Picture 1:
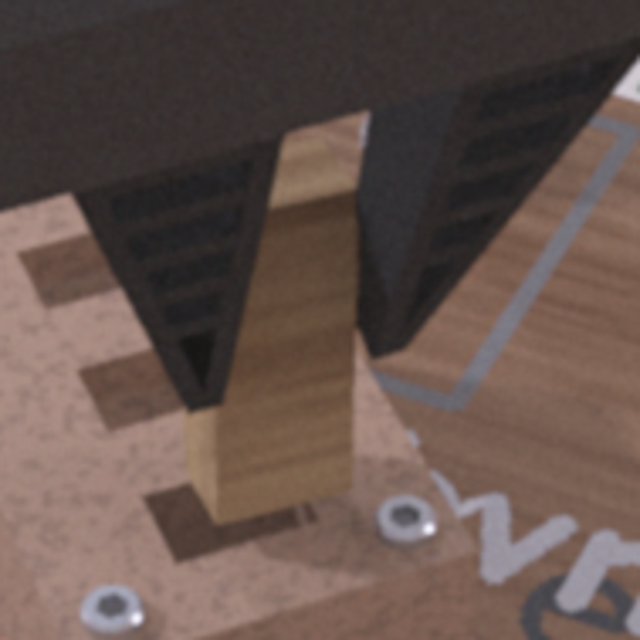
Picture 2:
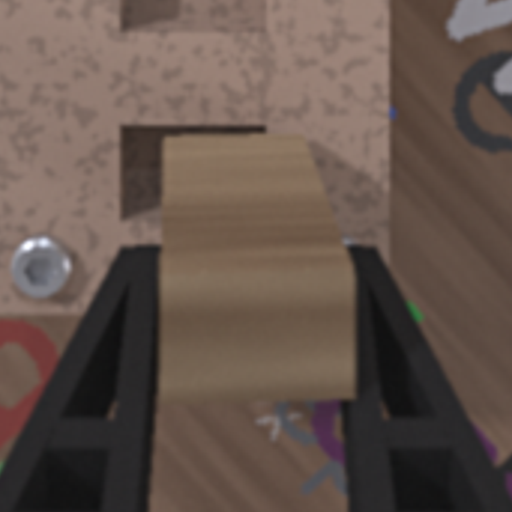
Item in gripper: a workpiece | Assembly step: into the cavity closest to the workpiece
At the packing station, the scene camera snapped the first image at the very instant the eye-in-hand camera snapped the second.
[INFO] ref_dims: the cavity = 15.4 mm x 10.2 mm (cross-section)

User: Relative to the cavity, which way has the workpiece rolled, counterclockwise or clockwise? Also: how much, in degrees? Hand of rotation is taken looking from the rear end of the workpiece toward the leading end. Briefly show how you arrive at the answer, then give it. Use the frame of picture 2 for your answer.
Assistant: Across its leading end, its midline runs from (163,182) to (303,179)
Matched to the cavity, that would run from (163,182) to (303,179)
So it's rolled about 0°
=> 0°
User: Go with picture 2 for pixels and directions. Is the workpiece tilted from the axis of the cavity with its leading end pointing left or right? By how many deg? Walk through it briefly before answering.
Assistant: Leading end at (233,181)
30 mm back along its center line: (253,305)
If it were straight, that would be at (230,347)
The difference has a component of 20.5 px right
At about 12.75 px/mm, that's 20.5 / 12.75 = 1.6 mm
Its rear end leans asin(1.6 / 30) = 3° that way, so its leading end points left
=> Left, 3°
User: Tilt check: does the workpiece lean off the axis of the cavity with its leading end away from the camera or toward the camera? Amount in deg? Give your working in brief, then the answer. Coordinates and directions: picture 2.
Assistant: Leading end at (233,181)
30 mm back along its center line: (253,305)
If it were straight, that would be at (230,347)
The difference has a component of 42.2 px toward the camera
At about 12.62 px/mm, that's 42.2 / 12.62 = 3.3 mm
Its rear end leans asin(3.3 / 30) = 6° that way, so its leading end points away from the camera
=> Away, 6°
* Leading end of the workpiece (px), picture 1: (268,480)
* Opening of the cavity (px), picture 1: (230,508)
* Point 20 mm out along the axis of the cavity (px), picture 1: (223,363)
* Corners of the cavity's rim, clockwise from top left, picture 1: (141,496), (282,454), (320,521), (176,565)
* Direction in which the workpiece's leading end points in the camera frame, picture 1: [0.02, 0.72, 0.69]
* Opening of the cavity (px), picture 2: (193,173)
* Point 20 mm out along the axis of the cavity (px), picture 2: (183,270)
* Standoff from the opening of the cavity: 2.2 mm
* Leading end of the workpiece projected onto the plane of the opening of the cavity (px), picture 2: (234,172)
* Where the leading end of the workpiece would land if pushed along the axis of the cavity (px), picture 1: (268,495)
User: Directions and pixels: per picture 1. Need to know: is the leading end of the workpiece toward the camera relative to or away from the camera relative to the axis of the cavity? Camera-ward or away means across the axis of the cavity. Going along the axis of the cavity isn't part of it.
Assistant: Away
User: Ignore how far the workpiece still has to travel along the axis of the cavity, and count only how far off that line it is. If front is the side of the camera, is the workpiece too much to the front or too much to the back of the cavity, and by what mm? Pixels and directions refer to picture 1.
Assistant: Too much to the back, 1.6 mm.
